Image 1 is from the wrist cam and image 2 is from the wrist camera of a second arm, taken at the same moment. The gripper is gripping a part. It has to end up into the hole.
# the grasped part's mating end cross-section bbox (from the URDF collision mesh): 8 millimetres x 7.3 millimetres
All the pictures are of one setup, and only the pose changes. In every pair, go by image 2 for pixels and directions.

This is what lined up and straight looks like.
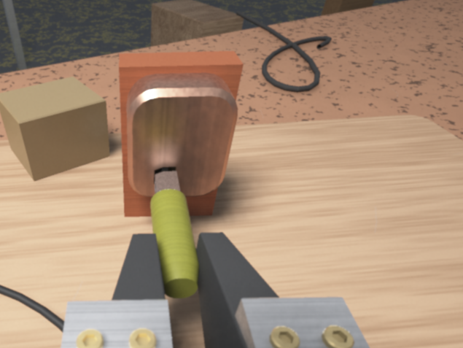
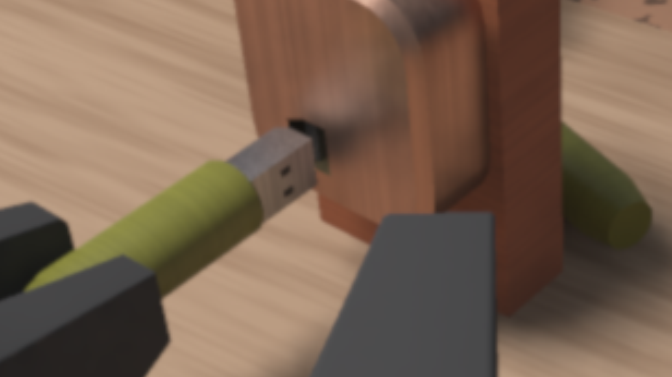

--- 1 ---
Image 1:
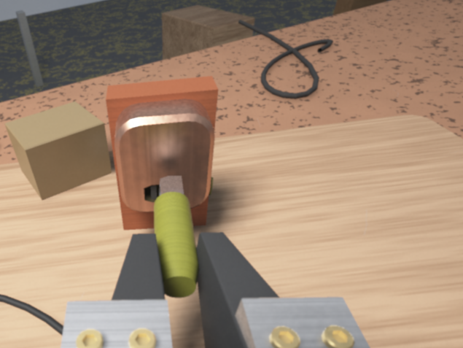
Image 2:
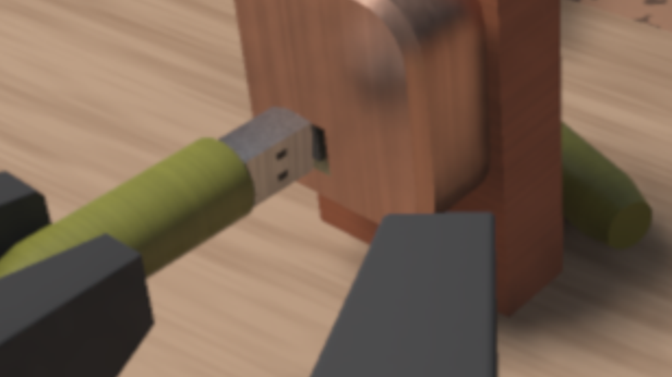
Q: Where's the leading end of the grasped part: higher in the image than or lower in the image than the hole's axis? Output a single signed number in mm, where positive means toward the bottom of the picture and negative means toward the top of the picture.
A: -2.2
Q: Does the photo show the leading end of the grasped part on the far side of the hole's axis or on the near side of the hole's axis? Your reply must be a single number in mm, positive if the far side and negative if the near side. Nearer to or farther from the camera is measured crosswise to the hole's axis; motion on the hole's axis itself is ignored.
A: -10.0
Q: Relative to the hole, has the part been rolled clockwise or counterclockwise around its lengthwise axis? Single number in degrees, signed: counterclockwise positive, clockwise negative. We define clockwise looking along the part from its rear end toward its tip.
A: -4.2
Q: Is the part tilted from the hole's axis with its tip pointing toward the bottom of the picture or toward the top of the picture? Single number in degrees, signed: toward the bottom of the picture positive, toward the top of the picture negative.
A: 2.6
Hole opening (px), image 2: [308, 144]
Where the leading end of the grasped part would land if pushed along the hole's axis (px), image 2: [332, 108]

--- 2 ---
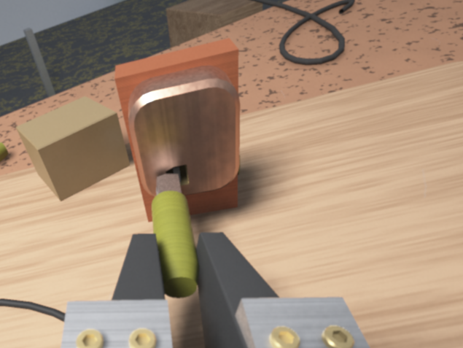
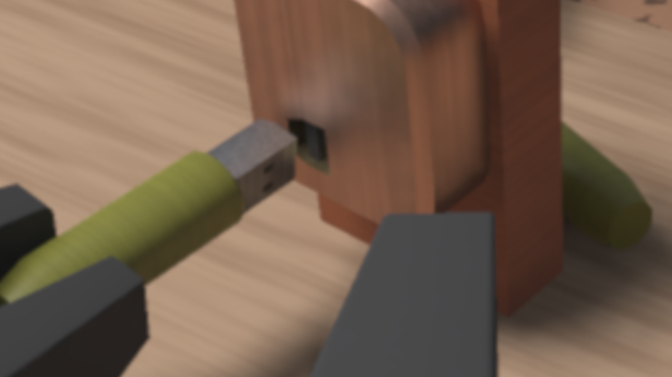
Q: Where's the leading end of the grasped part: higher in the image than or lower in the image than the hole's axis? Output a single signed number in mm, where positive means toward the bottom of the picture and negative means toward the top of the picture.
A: -2.2
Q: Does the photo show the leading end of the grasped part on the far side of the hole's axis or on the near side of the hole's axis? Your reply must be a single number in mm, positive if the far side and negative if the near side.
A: 3.4
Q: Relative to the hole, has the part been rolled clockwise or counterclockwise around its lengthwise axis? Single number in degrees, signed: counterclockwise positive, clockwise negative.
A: -11.4
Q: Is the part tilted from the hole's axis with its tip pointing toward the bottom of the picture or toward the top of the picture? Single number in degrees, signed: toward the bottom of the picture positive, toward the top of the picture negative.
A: 0.7
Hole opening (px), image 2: [308, 144]
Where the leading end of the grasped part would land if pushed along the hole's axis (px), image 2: [288, 138]

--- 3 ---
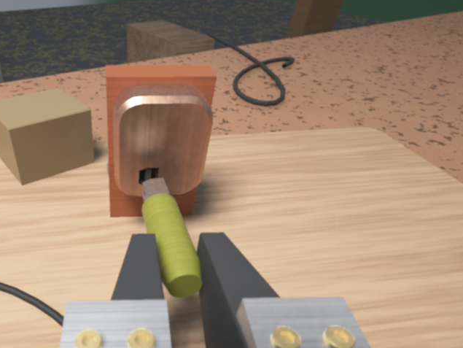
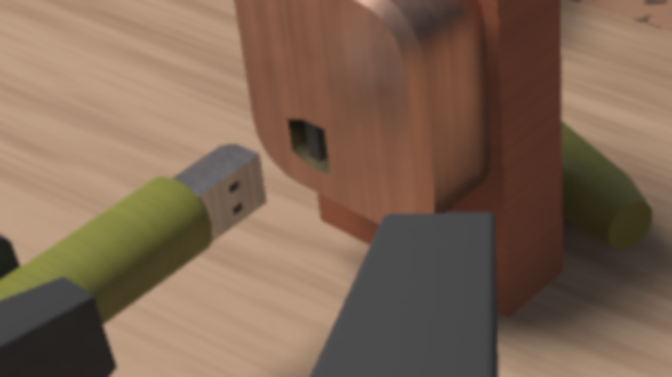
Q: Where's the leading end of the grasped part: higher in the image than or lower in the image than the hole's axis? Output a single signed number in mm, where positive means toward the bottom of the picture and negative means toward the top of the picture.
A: -2.1
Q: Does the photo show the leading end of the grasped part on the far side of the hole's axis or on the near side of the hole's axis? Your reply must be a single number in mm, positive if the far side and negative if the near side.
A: -2.1
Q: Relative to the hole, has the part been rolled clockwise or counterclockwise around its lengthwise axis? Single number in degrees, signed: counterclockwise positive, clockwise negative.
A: 2.0
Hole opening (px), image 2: [308, 144]
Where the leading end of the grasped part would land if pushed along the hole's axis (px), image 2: [306, 126]

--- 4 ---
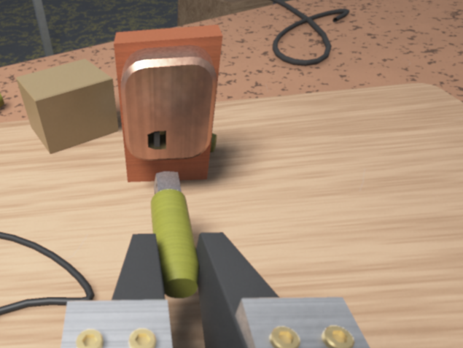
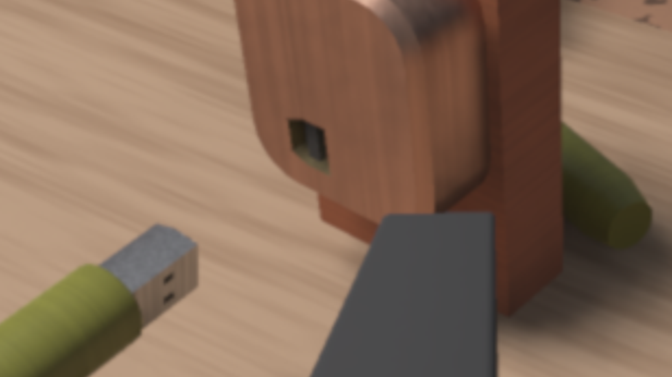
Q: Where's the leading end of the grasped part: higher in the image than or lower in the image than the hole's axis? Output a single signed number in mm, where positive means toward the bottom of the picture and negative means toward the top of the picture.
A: 1.8
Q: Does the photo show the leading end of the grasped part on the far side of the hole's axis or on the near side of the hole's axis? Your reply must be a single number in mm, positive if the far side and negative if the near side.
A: -2.0
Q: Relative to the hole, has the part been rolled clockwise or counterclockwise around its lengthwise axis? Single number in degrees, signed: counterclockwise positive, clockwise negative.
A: -10.0
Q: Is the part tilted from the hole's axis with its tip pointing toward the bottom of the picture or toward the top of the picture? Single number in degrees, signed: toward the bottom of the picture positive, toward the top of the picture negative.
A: -1.4
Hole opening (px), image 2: [308, 144]
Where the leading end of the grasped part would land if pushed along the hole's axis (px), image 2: [322, 150]
